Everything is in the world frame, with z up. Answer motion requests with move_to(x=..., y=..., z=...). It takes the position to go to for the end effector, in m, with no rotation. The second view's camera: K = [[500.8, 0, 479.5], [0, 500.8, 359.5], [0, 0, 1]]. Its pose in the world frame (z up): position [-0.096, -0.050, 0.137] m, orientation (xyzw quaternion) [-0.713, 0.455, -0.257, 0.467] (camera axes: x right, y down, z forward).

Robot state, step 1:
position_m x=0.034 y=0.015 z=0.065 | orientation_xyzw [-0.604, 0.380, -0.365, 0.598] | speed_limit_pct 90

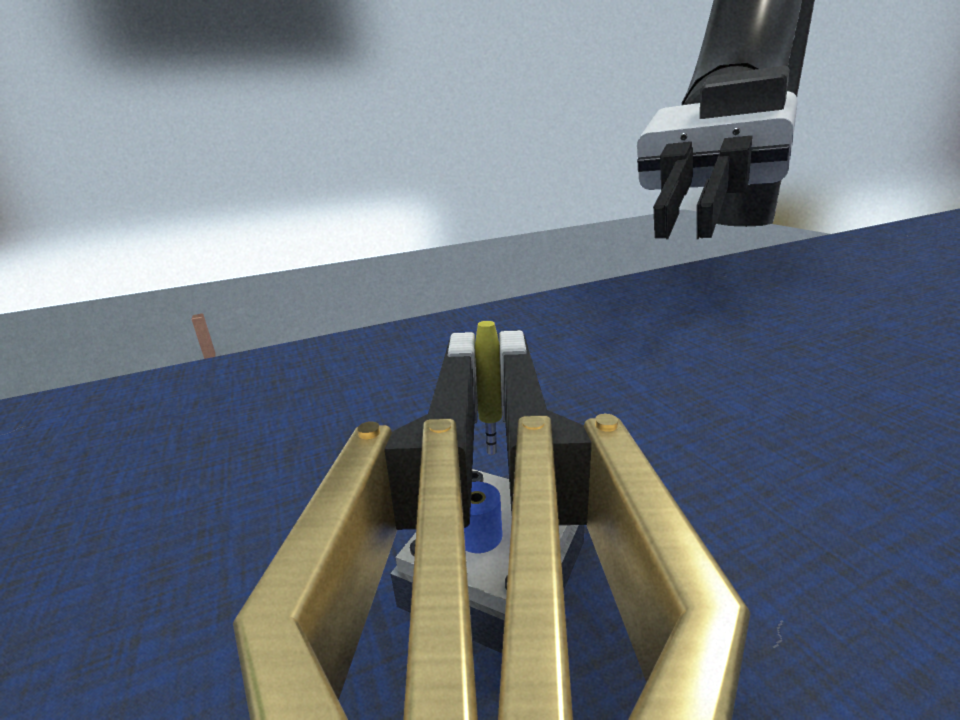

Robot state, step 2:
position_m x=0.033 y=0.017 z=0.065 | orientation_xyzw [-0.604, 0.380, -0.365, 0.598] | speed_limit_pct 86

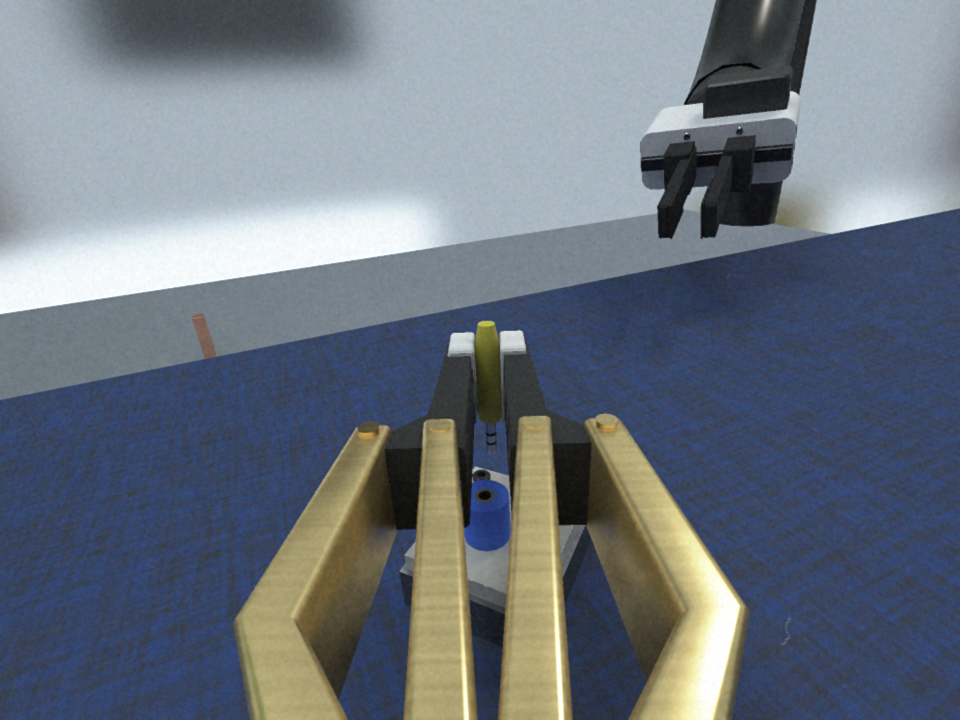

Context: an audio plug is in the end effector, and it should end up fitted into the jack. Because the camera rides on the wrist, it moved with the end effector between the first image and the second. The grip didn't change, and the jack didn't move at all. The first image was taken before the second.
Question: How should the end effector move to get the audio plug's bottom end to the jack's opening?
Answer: move_to(x=0.013, y=0.010, z=0.065)
